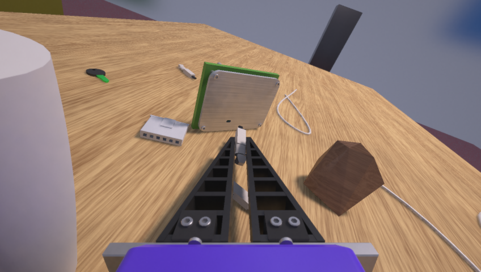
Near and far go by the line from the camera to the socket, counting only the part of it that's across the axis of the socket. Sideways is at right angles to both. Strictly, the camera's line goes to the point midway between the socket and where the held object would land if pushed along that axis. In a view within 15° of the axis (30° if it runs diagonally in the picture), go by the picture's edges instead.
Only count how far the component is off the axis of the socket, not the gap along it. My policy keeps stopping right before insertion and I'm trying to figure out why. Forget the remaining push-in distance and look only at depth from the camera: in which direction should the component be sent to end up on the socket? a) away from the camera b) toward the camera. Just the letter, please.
a
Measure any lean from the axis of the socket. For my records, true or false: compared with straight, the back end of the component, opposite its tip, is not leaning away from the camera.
True
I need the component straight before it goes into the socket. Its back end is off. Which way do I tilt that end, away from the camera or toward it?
Away from the camera.
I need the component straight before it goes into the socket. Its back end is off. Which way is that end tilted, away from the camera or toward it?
Toward the camera.
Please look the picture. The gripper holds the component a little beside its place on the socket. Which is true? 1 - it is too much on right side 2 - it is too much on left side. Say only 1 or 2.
1
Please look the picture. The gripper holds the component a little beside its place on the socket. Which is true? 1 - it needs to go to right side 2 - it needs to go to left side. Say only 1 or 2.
2
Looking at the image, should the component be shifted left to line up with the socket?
Yes
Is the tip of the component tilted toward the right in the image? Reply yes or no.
yes
